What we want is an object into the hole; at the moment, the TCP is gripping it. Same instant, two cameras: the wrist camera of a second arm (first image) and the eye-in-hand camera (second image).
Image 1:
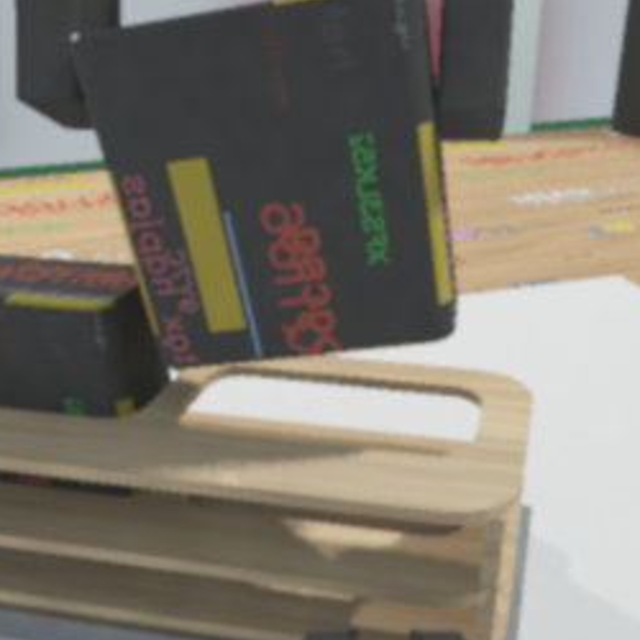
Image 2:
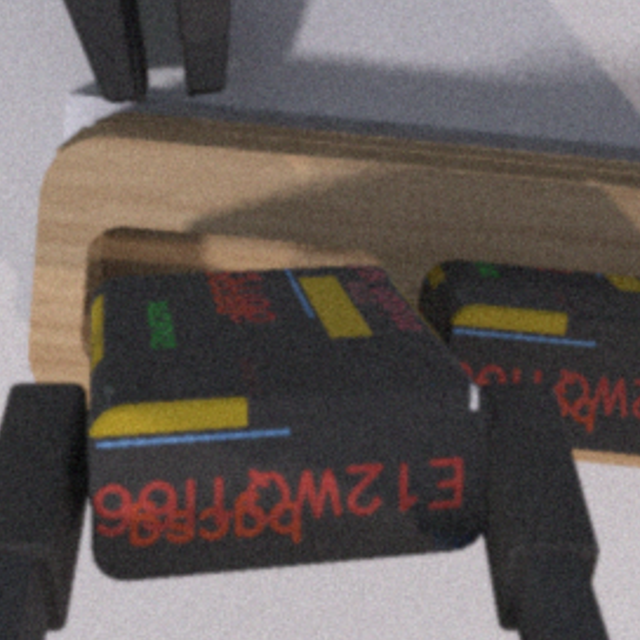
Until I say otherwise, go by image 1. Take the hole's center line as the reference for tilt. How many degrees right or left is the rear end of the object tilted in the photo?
9° left.

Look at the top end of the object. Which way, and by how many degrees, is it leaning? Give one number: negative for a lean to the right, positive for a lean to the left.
+9°

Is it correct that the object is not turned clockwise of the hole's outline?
Yes

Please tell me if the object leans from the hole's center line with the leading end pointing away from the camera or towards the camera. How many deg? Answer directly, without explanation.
4° towards

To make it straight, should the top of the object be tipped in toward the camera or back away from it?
It should be tipped 4 degrees in toward the camera.

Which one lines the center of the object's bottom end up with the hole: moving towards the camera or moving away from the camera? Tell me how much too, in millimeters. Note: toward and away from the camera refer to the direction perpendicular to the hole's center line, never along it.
0.0 mm

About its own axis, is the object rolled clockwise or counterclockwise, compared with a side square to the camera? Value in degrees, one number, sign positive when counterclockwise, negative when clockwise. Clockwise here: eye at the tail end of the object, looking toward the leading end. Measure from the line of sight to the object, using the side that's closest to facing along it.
-14

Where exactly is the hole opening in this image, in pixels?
(330, 406)

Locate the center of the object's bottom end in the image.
(314, 333)

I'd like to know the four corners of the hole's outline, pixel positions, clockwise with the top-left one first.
(218, 363), (486, 389), (468, 460), (161, 425)

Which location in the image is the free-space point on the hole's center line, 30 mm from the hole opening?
(325, 244)

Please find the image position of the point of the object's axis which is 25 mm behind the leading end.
(284, 185)

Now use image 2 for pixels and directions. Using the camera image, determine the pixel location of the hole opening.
(233, 310)

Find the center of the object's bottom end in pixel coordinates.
(244, 335)

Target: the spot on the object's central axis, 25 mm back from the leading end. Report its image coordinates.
(266, 397)

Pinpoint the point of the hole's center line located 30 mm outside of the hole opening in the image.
(225, 372)

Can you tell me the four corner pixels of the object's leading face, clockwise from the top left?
(93, 279), (388, 265), (385, 387), (97, 406)

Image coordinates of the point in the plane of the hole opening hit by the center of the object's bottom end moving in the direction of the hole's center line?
(246, 308)

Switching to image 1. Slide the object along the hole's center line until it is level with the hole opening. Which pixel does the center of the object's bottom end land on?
(317, 407)
